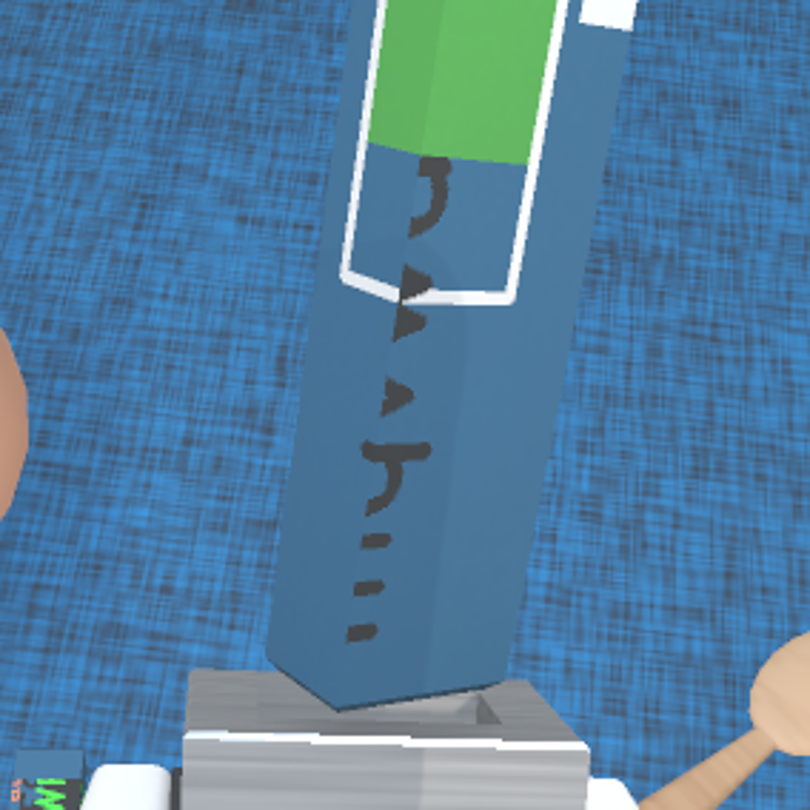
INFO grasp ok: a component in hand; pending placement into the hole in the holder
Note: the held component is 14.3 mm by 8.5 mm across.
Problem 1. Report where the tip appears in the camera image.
(383, 681)
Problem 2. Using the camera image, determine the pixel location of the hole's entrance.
(374, 703)
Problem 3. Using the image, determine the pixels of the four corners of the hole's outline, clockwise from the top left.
(255, 683), (477, 690), (503, 724), (258, 717)
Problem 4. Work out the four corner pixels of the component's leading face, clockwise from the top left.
(281, 672), (425, 653), (483, 689), (337, 712)
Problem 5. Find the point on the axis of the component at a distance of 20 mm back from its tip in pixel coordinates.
(430, 394)
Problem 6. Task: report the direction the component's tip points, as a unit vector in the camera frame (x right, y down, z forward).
[-0.14, 0.92, 0.36]
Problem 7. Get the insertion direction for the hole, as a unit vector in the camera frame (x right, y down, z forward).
[-0.05, 0.98, 0.18]
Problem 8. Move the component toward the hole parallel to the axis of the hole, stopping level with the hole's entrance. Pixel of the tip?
(381, 722)
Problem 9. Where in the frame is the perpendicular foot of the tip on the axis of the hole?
(376, 663)
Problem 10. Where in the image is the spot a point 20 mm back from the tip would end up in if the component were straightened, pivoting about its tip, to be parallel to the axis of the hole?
(400, 384)
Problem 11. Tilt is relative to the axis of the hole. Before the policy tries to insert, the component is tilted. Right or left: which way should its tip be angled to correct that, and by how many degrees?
Right, 6 degrees
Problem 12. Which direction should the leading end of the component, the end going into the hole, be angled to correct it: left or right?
right
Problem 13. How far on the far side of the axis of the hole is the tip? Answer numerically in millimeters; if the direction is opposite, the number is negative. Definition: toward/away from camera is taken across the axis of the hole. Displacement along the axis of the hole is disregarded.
-6
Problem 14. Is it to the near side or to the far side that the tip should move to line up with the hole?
Far side
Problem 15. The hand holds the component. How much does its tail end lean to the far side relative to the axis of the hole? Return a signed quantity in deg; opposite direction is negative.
-11
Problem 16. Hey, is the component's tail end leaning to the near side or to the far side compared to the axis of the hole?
Near side
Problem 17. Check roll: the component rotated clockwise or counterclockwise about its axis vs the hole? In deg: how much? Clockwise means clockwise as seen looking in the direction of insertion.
32° counterclockwise
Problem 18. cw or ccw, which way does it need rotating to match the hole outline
cw
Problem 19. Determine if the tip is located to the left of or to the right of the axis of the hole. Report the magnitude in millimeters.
1 mm right
